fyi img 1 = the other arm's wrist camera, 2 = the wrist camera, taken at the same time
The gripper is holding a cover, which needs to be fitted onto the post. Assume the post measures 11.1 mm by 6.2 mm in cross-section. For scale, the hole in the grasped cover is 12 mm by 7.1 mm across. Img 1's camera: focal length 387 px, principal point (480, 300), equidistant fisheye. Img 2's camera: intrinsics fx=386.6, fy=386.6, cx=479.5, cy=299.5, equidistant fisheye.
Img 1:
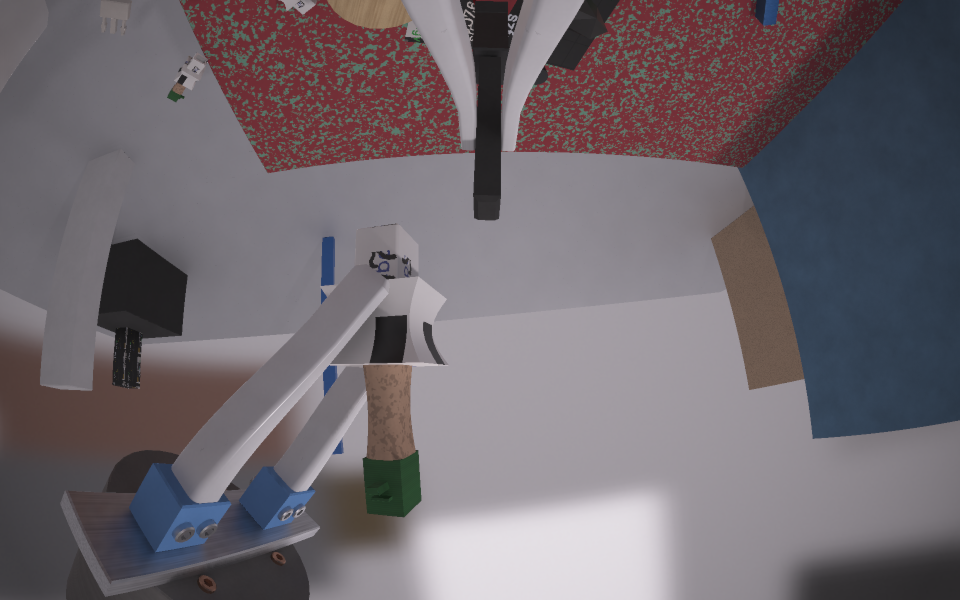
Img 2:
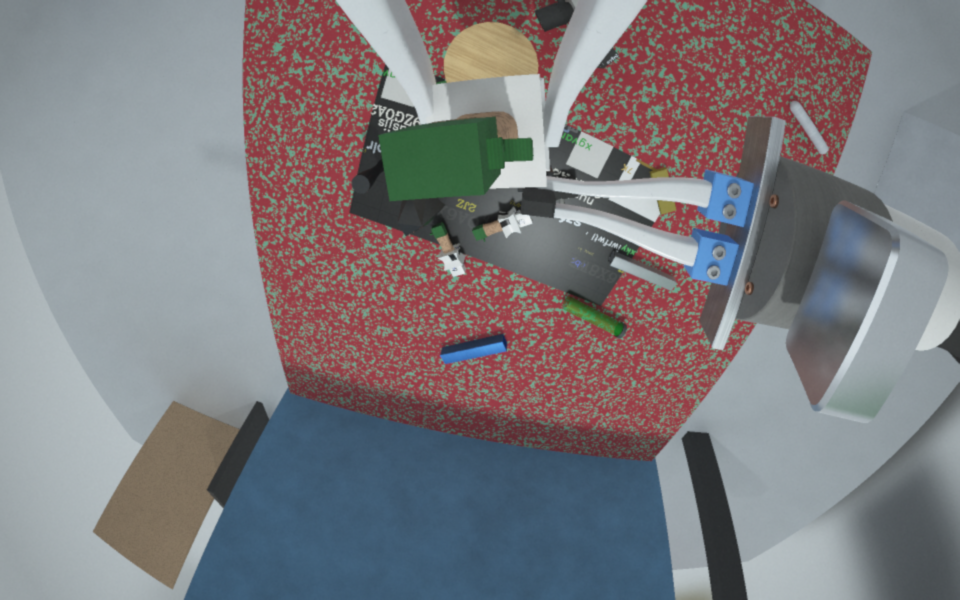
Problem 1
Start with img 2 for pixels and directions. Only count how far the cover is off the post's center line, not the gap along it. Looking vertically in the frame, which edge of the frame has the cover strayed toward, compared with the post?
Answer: The top edge
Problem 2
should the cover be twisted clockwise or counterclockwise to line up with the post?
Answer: clockwise
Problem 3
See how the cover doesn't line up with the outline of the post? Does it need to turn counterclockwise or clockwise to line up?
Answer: clockwise
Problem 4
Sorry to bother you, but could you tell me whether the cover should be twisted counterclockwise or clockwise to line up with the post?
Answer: Clockwise
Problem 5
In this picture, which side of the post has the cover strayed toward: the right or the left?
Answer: It has strayed toward the left.
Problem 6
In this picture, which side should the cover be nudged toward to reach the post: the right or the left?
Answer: It should be nudged toward the right.
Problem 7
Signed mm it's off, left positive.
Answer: 10.7 mm
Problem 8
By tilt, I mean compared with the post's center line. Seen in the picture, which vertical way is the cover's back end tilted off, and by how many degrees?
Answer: Down, 4°
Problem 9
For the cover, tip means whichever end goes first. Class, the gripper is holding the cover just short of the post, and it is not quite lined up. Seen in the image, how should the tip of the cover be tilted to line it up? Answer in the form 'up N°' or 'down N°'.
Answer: down 4°
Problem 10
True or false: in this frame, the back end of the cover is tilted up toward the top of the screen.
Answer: False
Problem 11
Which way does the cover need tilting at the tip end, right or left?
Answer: Left
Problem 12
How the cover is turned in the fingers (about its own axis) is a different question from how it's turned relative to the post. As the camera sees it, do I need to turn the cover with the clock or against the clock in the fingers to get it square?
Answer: with
